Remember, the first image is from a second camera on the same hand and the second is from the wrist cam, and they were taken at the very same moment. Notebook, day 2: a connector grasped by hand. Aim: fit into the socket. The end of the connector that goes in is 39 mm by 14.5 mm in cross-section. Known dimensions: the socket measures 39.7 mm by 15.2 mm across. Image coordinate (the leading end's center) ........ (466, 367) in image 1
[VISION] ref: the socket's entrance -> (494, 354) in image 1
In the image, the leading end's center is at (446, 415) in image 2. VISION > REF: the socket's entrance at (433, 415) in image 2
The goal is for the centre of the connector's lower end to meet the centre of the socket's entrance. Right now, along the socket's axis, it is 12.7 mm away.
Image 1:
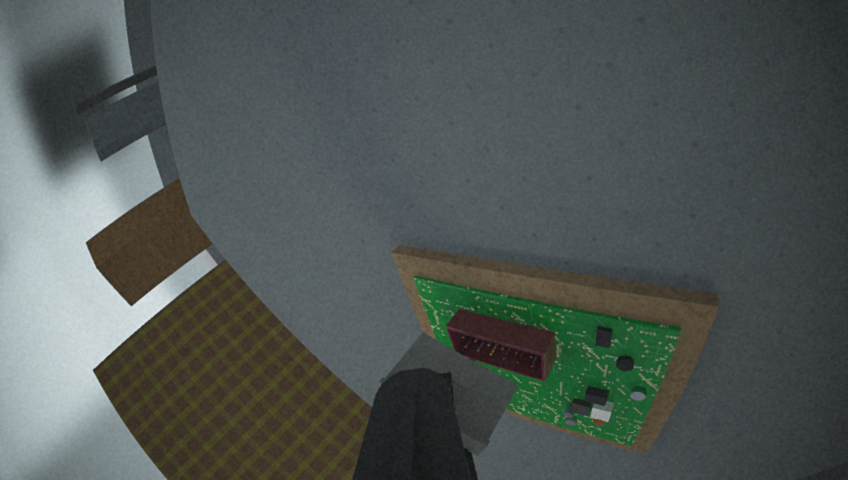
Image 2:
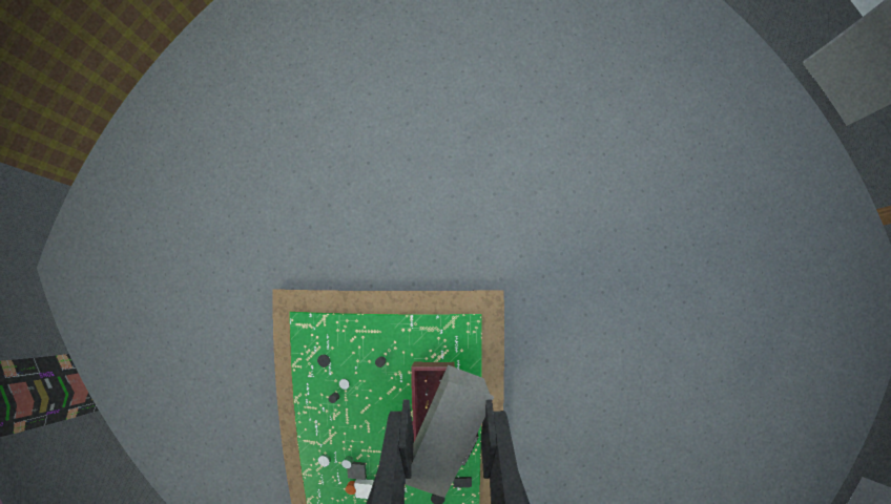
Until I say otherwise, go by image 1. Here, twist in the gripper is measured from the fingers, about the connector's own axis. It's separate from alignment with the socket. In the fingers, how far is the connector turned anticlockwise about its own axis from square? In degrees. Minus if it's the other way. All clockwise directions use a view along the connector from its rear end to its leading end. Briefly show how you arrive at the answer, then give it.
Across its leading end, its midline runs from (421, 341) to (512, 392)
Square in the fingers, that would run from (423, 352) to (515, 382)
So it's rolled about 22° clockwise
So: -22
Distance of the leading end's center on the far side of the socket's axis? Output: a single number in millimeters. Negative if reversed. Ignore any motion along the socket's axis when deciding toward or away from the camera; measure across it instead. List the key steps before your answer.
Image 1: leading end at (466, 367), socket at (494, 354)
Image 2: leading end at (446, 415), socket at (433, 415)
Let g be the gap along the axis, d the offset away from image 1's camera, and s the offset to the right in image 1
s ≈ -6.4 mm
In image 1 it looks 9.3 mm out along the axis: 0.86 g + 0.51 d + 0.01 s = 9.3
In image 2 it looks 4.9 mm across the axis (right is positive): -0.95 d - 0.32 s = 4.9
Solving: g = 12.7 mm, d = -3.0 mm
So: -3.0
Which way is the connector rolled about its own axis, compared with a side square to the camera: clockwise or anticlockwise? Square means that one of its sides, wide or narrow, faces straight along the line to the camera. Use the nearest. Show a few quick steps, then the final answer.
Across its leading end, its midline runs from (421, 341) to (512, 392)
Square to the camera, that would run from (422, 339) to (511, 394)
So it's rolled about 6° anticlockwise
So: Anticlockwise
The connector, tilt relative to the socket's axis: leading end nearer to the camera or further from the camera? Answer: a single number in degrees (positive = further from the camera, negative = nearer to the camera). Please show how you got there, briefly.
Leading end at (466, 367)
10 mm back along its center line: (452, 388)
If it were straight, that would be at (451, 388)
The difference has a component of 0.3 px nearer to the camera
At about 1.06 px/mm, that's 0.3 / 1.06 = 0.3 mm
Its rear end leans asin(0.3 / 10) = 2° that way, so its leading end points further from the camera
So: 2
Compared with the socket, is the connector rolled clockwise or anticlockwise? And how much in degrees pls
23° clockwise
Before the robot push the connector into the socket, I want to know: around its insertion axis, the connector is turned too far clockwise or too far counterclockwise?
Too far clockwise
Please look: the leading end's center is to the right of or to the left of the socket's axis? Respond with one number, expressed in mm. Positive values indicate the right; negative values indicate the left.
-6.4
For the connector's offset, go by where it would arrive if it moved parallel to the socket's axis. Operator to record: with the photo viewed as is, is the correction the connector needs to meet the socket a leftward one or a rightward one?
Rightward
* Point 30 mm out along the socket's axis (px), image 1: (454, 416)
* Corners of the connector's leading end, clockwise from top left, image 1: (422, 331), (518, 384), (507, 399), (420, 351)
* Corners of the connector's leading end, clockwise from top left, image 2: (448, 364), (483, 378), (444, 461), (410, 449)
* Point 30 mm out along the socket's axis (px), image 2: (429, 444)
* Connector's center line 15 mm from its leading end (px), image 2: (446, 431)
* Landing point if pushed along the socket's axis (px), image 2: (446, 405)
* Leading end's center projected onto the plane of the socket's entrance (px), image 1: (482, 342)
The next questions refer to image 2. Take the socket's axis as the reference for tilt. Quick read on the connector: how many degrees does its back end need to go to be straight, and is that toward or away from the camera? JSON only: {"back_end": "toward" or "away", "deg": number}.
{"back_end": "toward", "deg": 2}
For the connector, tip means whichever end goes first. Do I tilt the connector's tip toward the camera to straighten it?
No.
